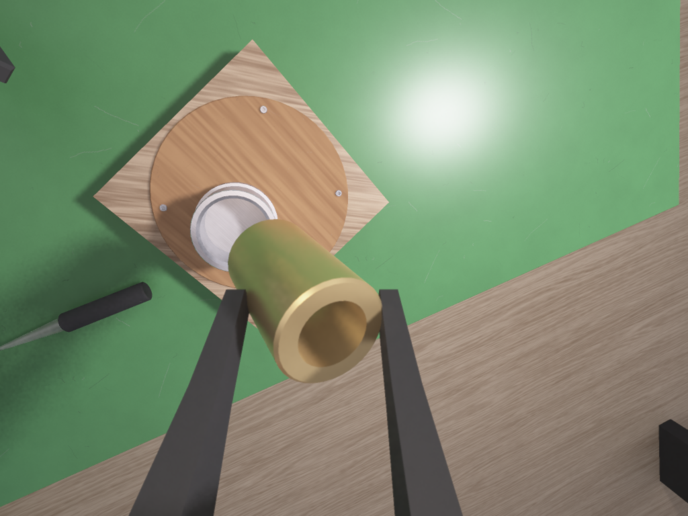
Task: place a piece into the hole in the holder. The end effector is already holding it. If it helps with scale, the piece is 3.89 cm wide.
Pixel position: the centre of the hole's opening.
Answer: [235, 232]
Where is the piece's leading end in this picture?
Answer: [271, 260]
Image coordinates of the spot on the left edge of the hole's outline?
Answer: [199, 234]
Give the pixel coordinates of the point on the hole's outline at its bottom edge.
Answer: [237, 264]
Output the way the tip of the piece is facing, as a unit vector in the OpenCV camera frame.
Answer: [-0.48, -0.38, 0.79]
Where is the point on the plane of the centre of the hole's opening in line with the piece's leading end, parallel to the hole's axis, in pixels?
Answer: [266, 230]
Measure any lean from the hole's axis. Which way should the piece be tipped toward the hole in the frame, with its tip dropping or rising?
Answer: dropping
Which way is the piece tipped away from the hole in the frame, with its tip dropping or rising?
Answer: rising
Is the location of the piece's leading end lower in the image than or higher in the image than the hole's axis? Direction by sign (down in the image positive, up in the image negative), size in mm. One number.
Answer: -0.1
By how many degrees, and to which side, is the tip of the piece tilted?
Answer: 15° to the left
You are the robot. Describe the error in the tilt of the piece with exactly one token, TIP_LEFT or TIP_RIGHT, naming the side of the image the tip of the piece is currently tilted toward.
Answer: TIP_LEFT
